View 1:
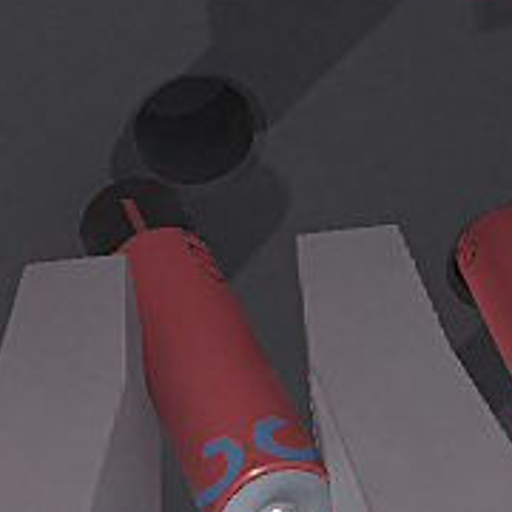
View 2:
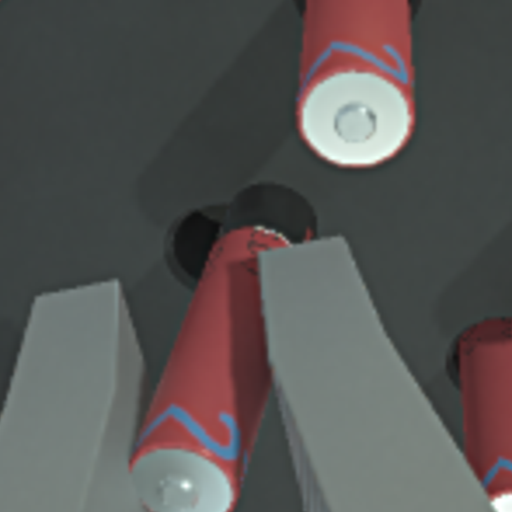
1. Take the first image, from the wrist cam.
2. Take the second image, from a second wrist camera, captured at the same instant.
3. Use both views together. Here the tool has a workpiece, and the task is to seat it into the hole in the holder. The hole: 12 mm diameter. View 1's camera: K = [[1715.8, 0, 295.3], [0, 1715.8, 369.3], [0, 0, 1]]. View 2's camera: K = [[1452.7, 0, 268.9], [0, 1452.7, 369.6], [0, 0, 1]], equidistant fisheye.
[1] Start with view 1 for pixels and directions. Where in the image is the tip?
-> (132, 222)
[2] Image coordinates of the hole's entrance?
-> (195, 137)
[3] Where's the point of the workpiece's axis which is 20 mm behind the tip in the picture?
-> (190, 340)
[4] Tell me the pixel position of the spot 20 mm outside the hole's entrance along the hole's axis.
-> (230, 251)
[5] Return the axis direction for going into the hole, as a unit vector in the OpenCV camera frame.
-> [-0.19, -0.61, 0.77]
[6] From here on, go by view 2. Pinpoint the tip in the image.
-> (273, 220)
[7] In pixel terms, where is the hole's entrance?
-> (221, 252)
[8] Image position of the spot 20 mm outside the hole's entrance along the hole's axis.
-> (206, 356)
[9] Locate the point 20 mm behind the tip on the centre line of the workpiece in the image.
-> (236, 326)
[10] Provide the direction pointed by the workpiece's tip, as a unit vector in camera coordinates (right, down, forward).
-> [0.19, -0.63, 0.75]
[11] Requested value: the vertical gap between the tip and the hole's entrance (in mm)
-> 3.7
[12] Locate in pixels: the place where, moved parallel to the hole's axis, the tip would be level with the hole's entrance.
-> (274, 202)
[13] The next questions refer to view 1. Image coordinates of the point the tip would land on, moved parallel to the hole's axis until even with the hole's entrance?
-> (127, 202)
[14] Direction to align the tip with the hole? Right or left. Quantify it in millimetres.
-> 8.0 mm right
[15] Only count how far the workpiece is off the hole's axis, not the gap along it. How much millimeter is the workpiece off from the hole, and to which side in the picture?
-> 8.0 mm to the left
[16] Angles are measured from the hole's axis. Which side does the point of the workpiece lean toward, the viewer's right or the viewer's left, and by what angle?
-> The viewer's left, 8°
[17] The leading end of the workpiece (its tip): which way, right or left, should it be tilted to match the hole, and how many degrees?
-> Right, 8°
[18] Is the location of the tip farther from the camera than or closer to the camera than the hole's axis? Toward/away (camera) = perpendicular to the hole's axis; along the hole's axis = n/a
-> farther
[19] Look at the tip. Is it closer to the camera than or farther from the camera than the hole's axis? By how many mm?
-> 5.3 mm farther
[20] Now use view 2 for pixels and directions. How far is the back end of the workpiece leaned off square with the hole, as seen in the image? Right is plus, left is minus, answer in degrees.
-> -8°
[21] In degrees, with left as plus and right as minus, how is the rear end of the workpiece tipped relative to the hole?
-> +8°
